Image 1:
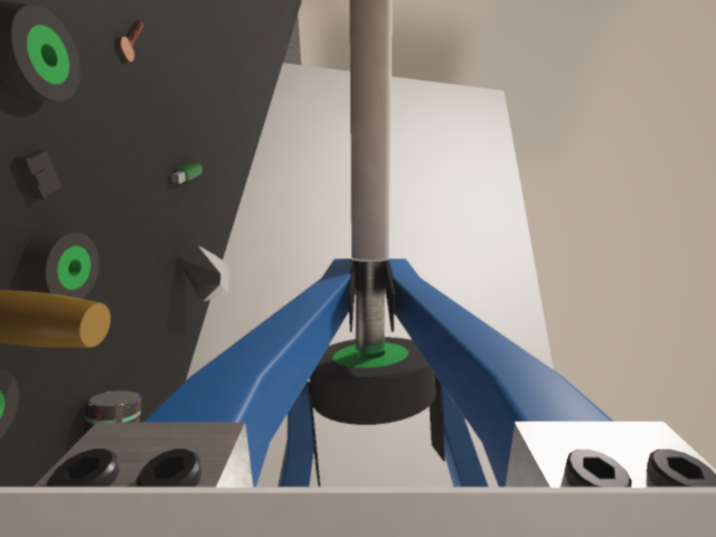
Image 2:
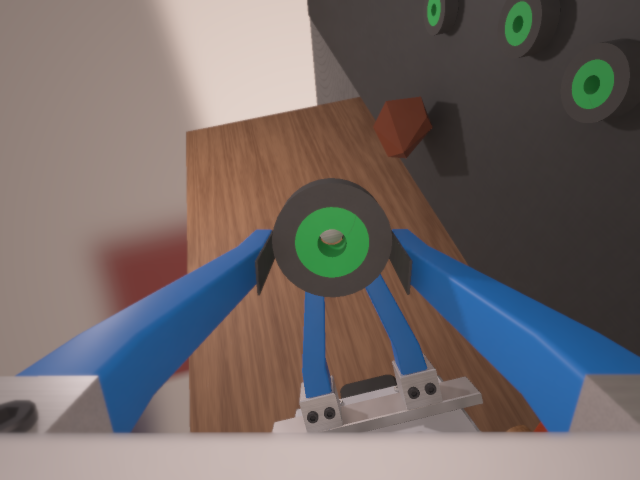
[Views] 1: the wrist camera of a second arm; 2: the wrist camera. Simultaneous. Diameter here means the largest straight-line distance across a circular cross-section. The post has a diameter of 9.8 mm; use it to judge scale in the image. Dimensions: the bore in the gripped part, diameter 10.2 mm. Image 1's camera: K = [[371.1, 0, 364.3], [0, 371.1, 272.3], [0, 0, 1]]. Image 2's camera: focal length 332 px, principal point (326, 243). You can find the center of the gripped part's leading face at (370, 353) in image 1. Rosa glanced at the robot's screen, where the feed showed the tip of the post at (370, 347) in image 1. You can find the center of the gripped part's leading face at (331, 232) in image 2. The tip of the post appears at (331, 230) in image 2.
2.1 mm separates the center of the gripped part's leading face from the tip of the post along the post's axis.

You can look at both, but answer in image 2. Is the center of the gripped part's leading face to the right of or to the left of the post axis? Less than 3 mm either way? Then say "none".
none
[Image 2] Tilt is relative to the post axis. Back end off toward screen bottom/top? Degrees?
Toward screen bottom, 4.5°
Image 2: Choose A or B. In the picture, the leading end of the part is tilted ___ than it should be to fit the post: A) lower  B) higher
B
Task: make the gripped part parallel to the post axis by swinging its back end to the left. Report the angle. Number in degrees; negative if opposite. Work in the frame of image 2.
-3.4
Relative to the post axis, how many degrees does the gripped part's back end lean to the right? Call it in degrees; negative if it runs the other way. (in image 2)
-3.4
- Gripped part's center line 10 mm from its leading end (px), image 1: (372, 382)
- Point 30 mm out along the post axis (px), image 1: (369, 429)
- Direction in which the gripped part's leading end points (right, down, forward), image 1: [-0.08, -0.99, -0.11]
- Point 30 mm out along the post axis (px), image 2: (338, 250)
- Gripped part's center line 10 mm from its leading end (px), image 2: (331, 240)
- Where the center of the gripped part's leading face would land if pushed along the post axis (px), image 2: (331, 231)
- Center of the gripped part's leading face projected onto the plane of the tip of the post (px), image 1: (370, 347)
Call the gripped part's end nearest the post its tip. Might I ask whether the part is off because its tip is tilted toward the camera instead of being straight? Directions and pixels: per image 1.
No
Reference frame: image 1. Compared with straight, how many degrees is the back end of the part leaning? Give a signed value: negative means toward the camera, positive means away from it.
-3.6°
